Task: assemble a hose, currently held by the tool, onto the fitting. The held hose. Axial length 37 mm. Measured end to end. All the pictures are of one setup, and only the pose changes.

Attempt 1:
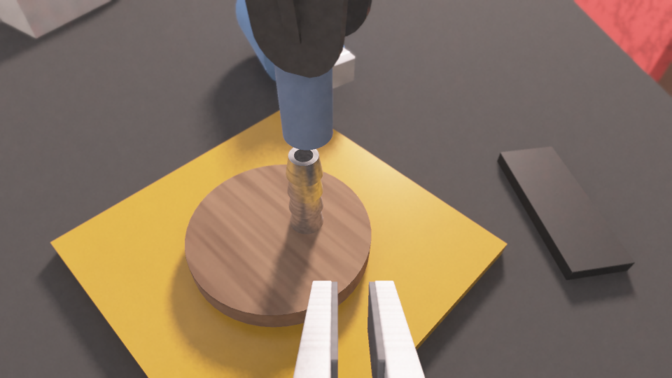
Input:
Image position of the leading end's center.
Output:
(308, 132)

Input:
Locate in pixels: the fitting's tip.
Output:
(303, 155)

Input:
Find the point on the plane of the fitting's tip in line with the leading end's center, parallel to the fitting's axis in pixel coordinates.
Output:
(308, 148)

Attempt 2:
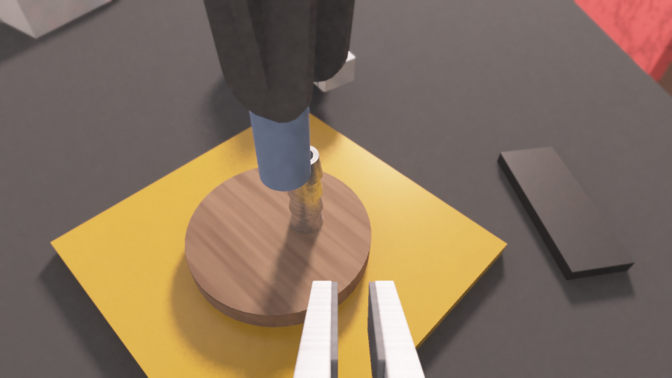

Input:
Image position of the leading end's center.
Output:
(285, 173)

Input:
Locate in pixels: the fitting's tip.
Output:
(303, 155)

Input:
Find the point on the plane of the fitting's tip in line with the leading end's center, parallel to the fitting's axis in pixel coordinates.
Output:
(285, 173)
